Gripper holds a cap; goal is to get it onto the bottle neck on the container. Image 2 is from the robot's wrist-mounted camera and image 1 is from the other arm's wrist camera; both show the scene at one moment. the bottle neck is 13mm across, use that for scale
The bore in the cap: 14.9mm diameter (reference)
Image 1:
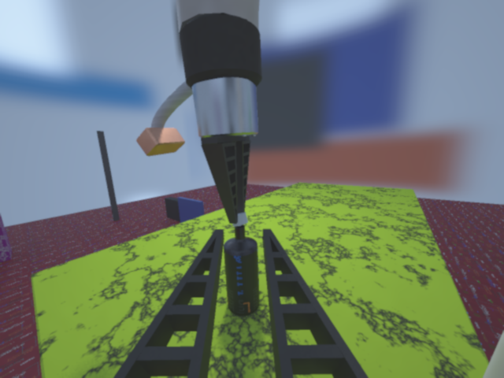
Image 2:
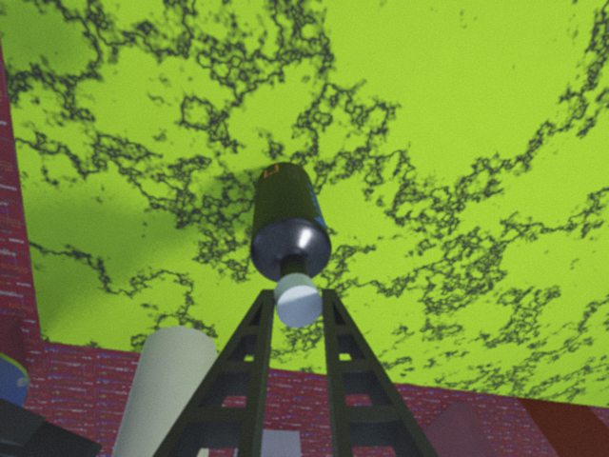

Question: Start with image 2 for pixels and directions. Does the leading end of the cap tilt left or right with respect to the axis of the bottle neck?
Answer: left
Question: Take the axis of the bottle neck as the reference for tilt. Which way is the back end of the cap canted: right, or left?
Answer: It's canted right.
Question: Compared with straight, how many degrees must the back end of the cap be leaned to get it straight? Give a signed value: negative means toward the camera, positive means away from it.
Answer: +15°
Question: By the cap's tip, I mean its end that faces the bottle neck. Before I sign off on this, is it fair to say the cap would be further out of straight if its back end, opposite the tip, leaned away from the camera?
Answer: No
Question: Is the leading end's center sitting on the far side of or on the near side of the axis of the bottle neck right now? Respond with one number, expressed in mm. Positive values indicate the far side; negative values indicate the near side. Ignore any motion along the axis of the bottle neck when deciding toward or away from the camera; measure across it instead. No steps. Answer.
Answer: 1.6
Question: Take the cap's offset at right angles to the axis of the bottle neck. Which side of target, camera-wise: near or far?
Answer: Far.
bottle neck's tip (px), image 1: (239,226)
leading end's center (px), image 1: (240,224)
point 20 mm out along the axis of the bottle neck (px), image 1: (238,210)
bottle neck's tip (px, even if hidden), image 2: (295,285)
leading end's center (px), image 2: (294,292)
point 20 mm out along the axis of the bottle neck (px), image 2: (298,321)
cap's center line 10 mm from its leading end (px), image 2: (299,304)
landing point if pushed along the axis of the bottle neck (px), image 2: (294,288)
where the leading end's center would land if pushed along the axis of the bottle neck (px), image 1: (240,226)
